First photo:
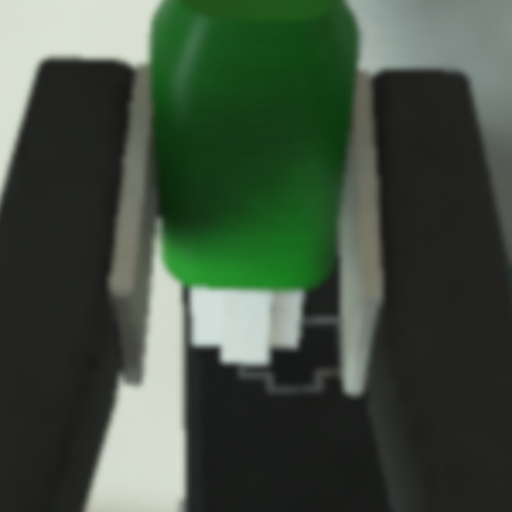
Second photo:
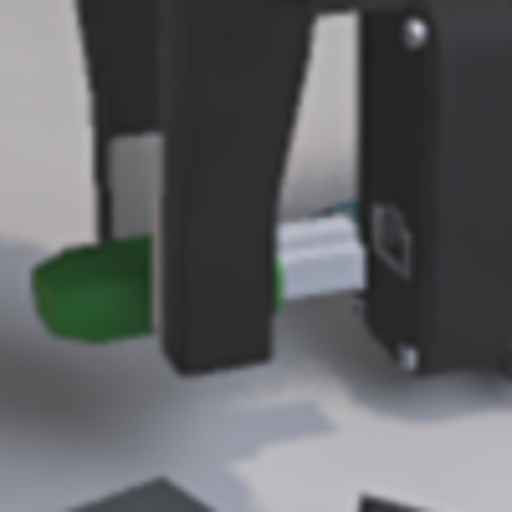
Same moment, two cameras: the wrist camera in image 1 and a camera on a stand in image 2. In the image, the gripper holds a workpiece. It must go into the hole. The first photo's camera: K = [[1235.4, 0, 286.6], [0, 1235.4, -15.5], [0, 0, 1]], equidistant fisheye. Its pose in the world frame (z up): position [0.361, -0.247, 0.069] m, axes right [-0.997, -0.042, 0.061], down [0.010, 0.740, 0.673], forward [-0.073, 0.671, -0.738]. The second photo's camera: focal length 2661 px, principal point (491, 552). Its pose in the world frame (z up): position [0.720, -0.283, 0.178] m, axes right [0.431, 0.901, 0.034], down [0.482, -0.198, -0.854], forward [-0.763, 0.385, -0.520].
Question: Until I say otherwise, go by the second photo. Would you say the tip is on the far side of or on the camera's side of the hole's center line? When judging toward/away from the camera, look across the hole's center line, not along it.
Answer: Camera's side
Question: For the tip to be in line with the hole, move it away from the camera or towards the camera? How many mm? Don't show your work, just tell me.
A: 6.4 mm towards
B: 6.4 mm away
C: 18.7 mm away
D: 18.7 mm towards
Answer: B
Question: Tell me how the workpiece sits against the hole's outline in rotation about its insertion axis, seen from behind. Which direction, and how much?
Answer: Clockwise, 4 degrees
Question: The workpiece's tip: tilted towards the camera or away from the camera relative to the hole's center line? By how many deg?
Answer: 0°
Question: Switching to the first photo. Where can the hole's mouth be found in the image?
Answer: (291, 347)
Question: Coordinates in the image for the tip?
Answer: (245, 322)
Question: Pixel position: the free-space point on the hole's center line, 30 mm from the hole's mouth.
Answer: (304, 197)
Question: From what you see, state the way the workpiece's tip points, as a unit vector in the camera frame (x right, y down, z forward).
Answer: [-0.04, 0.74, 0.67]
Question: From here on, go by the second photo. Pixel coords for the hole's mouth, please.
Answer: (393, 242)
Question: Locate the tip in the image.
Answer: (350, 251)
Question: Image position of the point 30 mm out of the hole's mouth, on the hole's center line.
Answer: (223, 270)
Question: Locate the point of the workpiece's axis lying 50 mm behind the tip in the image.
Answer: (54, 300)
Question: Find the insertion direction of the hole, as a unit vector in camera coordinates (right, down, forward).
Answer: [0.90, -0.20, 0.38]
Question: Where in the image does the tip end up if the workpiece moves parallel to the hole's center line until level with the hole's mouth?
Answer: (407, 241)
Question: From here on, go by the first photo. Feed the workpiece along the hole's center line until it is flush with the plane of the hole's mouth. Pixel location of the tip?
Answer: (244, 367)
